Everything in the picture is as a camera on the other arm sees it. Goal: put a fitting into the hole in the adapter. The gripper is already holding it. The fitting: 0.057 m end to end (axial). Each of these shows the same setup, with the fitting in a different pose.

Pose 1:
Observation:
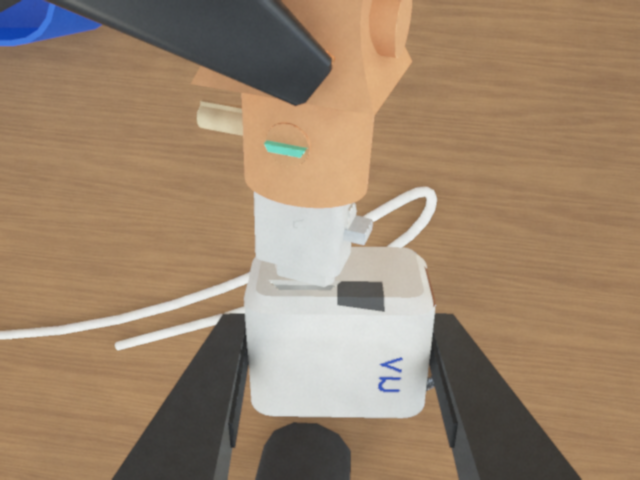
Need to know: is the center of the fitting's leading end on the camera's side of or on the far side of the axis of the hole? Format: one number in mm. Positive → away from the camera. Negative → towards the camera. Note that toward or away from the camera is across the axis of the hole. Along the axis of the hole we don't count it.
-3.3
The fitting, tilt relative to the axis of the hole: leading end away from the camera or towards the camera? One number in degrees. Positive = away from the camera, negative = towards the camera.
+6.1
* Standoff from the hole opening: 3.6 mm

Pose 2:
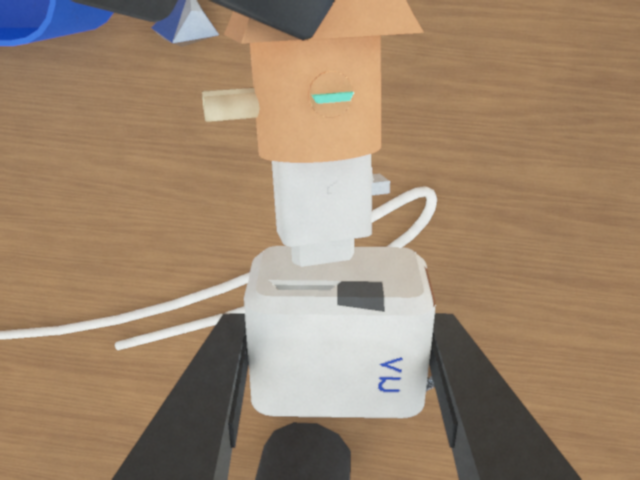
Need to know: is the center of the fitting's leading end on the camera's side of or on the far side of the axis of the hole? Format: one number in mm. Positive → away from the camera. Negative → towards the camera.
-4.0
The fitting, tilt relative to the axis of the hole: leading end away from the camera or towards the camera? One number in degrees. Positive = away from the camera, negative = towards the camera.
-6.4
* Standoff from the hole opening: 7.4 mm

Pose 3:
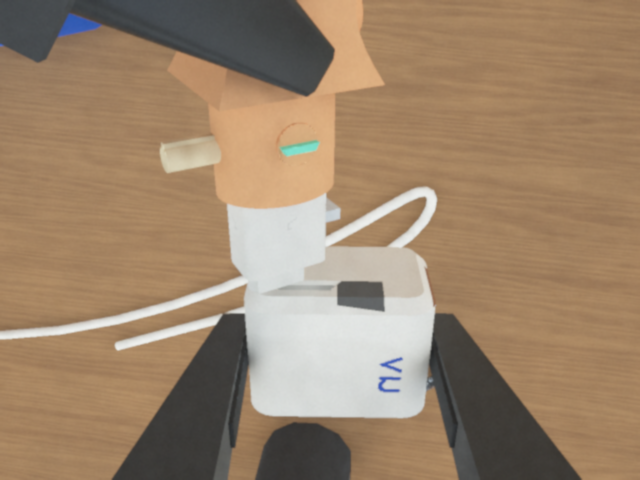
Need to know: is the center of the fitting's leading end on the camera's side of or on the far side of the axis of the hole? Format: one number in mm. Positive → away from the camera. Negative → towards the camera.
-2.2
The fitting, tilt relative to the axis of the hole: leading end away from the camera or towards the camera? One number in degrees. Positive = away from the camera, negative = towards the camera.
+1.7
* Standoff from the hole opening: 1.7 mm

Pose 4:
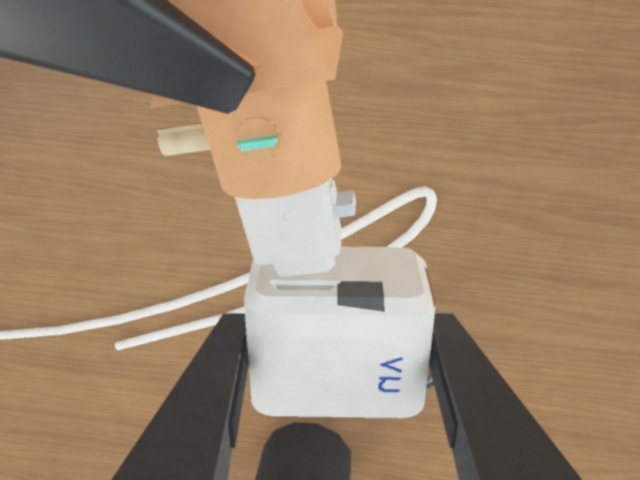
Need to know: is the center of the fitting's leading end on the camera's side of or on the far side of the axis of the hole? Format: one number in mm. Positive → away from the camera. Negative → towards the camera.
-1.8
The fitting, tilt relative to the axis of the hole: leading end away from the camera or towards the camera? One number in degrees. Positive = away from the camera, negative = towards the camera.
+3.8
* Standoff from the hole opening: 4.1 mm

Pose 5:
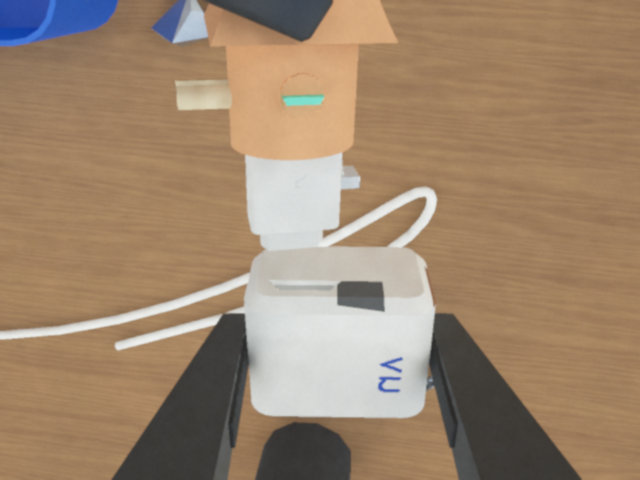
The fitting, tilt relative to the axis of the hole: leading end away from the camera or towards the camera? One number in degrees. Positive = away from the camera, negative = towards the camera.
+1.2
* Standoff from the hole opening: 8.1 mm

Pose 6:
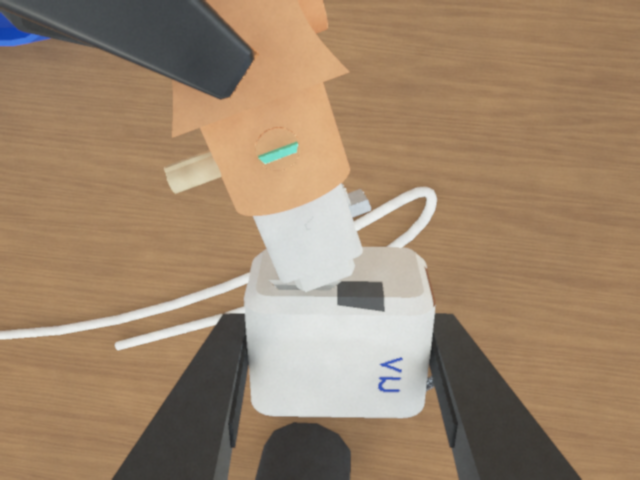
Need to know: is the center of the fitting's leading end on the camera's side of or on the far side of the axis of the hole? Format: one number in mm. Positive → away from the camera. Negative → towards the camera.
-2.3
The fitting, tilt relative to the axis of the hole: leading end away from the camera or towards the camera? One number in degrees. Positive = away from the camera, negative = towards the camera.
+2.3
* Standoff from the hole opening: 2.4 mm

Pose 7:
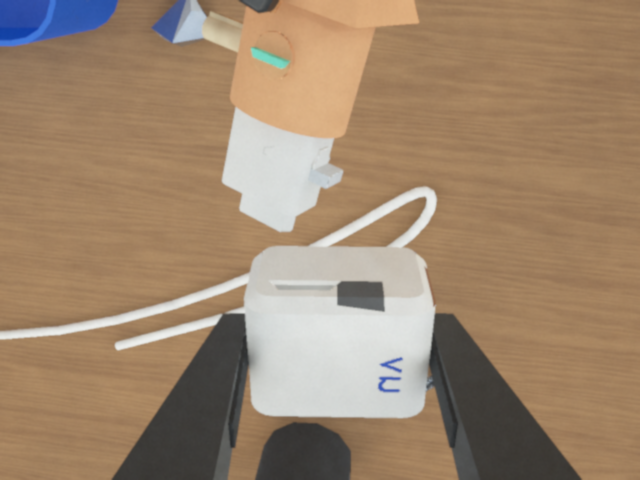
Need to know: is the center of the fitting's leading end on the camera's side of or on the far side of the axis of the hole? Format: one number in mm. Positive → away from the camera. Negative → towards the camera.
+0.6
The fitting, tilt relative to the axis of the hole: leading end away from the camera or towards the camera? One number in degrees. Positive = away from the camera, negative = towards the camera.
+2.0
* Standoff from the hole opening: 13.3 mm

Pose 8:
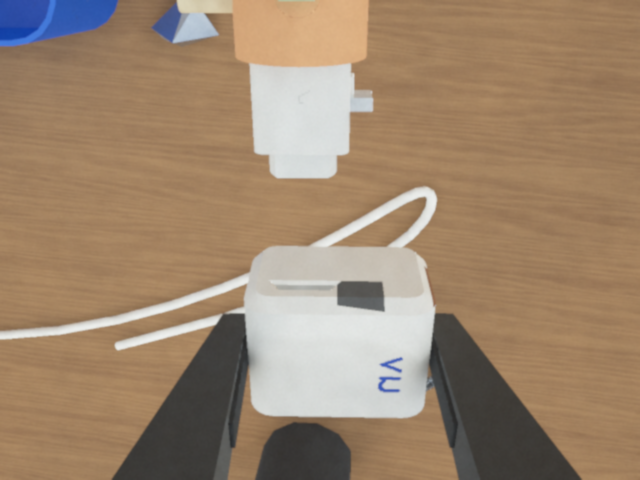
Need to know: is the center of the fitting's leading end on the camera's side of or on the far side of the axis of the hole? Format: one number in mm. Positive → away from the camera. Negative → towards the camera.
0.0
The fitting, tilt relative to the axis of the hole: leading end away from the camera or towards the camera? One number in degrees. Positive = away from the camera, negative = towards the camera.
0.0
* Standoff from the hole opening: 21.3 mm
